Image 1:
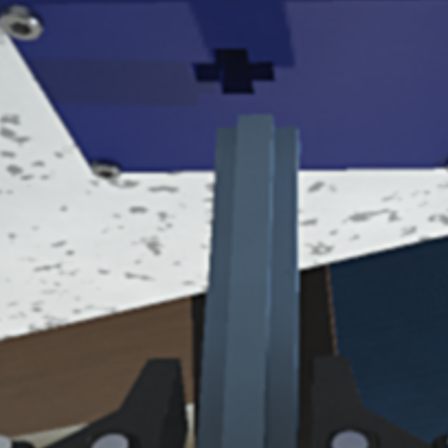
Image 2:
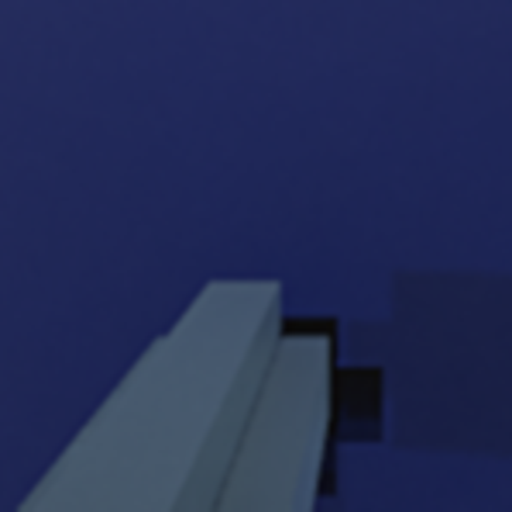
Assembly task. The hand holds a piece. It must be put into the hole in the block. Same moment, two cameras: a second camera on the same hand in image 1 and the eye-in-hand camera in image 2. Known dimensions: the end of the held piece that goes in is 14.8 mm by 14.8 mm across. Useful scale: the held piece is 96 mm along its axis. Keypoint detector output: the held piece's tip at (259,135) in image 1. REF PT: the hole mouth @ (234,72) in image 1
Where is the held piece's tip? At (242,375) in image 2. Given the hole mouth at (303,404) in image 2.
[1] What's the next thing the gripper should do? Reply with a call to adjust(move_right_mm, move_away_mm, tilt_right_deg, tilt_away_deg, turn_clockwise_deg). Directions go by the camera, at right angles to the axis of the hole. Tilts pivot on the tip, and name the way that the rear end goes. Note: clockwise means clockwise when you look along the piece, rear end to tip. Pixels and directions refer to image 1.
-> adjust(-5.2, -4.3, 0, 0, 0)
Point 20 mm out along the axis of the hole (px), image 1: (229,166)
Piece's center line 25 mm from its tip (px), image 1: (254,260)
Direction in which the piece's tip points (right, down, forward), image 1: [-0.01, -0.90, 0.44]
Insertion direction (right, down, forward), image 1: [-0.01, -0.90, 0.44]
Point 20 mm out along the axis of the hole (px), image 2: (285,477)
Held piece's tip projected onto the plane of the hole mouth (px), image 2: (256,346)
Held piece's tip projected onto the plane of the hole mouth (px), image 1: (260,86)
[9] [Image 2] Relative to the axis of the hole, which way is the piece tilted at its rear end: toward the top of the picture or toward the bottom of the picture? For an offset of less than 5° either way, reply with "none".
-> none
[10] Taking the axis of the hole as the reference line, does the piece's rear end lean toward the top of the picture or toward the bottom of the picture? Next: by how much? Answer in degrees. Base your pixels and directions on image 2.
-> 0°
